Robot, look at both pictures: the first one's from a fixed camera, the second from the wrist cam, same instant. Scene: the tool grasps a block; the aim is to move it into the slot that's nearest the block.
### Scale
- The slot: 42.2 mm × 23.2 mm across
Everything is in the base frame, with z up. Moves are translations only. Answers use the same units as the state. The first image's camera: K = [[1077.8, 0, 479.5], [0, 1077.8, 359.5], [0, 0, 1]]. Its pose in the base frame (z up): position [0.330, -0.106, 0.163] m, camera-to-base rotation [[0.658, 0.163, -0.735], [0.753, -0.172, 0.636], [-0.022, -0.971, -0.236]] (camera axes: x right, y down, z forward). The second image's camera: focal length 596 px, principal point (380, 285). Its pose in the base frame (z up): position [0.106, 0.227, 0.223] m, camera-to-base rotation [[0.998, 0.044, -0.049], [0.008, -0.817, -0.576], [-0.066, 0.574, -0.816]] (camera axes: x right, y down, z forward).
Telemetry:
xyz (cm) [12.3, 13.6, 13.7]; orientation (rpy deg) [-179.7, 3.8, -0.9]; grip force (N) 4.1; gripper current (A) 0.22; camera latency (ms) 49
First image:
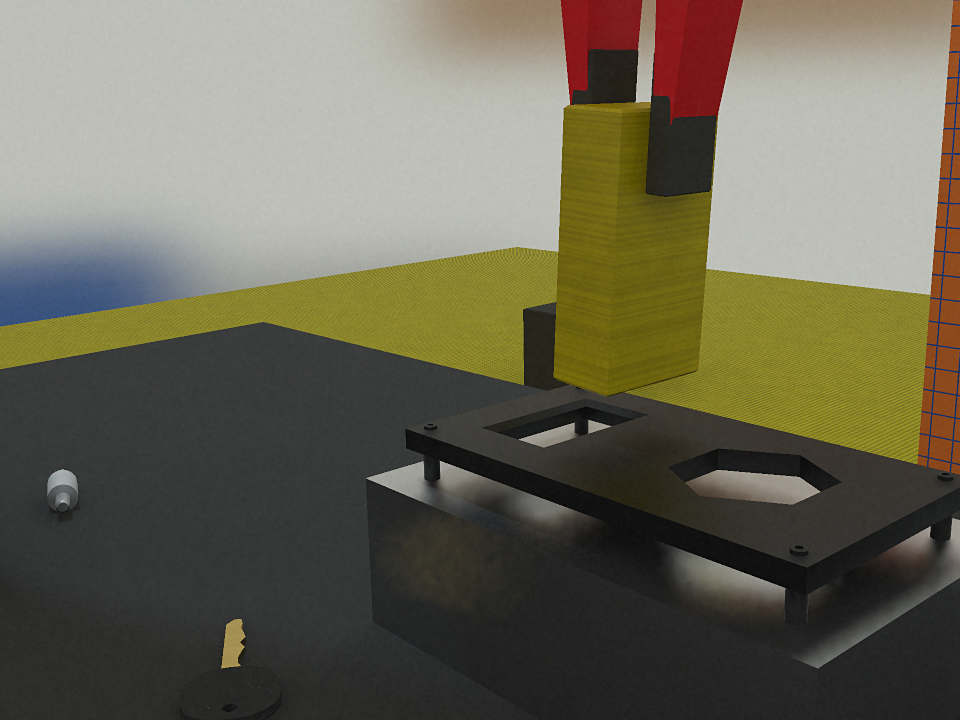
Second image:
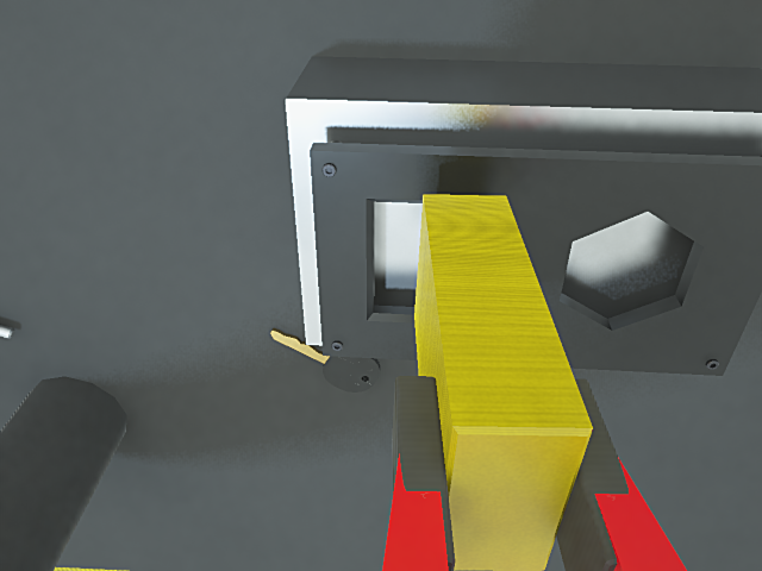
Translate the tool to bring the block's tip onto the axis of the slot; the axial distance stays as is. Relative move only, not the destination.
[-1.3, -1.3, 0.0]
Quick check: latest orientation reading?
[-179.7, 3.8, -0.9]
